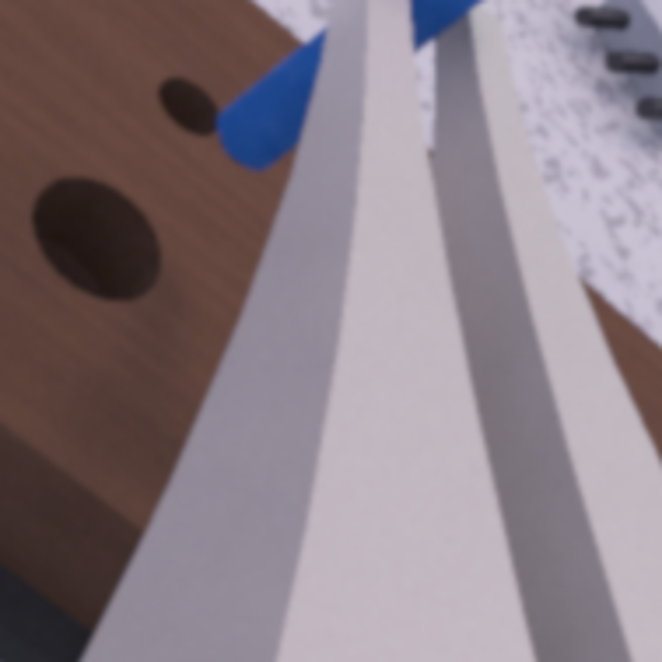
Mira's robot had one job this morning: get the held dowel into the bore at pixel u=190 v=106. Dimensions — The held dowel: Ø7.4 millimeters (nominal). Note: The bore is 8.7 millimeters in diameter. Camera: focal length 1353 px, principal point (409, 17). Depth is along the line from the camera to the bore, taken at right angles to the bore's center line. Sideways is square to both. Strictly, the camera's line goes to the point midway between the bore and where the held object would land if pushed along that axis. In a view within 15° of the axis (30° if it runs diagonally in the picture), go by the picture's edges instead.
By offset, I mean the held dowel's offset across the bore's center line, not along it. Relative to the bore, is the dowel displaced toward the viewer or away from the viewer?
Toward the viewer
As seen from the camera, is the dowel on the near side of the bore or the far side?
near
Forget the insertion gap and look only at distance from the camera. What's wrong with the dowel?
Too close to the camera.
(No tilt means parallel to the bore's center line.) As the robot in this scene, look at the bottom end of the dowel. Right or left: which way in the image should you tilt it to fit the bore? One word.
right
